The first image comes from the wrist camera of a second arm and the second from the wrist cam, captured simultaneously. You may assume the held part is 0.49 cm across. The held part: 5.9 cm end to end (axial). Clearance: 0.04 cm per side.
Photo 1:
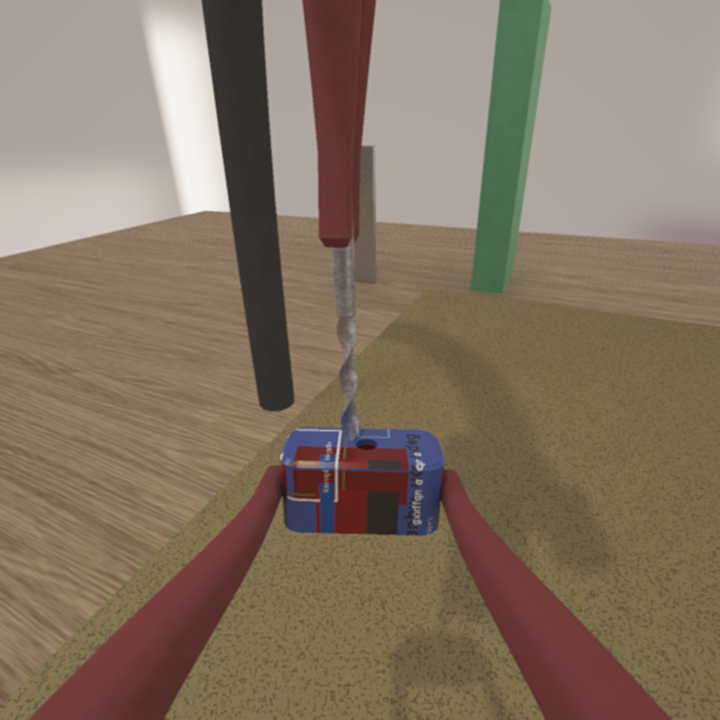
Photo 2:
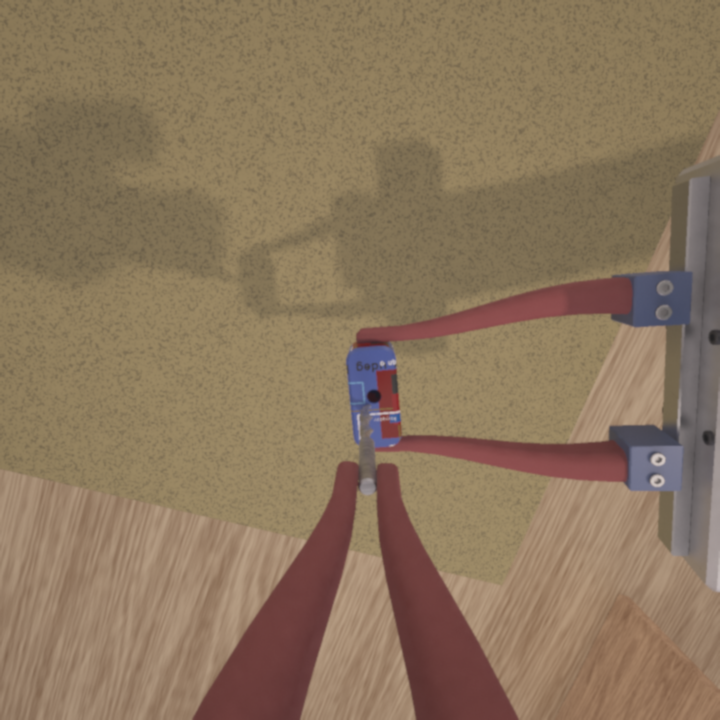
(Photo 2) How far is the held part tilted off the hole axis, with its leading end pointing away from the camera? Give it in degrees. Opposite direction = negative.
-2
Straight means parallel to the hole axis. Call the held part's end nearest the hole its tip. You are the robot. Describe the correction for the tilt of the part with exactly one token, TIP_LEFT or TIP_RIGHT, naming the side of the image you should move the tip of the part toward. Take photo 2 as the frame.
TIP_RIGHT
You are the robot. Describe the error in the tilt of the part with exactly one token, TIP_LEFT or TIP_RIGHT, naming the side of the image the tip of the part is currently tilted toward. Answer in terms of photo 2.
TIP_LEFT
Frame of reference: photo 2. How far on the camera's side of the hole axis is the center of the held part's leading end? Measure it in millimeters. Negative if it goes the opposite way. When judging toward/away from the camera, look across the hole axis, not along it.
-4.7
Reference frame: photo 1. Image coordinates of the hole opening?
(366,444)
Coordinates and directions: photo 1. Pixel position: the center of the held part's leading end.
(350,436)
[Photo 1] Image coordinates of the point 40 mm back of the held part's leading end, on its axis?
(344,284)
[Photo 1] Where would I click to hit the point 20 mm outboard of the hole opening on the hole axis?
(368,370)
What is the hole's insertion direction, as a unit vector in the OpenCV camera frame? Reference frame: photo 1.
[-0.02, 0.94, 0.33]
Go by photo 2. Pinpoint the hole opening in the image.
(374,396)
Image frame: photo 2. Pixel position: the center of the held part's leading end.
(365,407)
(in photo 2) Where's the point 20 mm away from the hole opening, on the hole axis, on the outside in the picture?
(373,412)
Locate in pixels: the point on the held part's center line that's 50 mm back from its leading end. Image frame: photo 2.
(367,470)
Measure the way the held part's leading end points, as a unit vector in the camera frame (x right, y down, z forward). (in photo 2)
[0.01, -0.23, 0.97]
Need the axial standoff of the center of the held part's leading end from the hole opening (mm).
0.2 mm
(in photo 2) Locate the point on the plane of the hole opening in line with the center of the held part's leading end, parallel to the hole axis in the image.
(365,407)
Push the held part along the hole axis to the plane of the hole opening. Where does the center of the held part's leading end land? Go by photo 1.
(350,437)
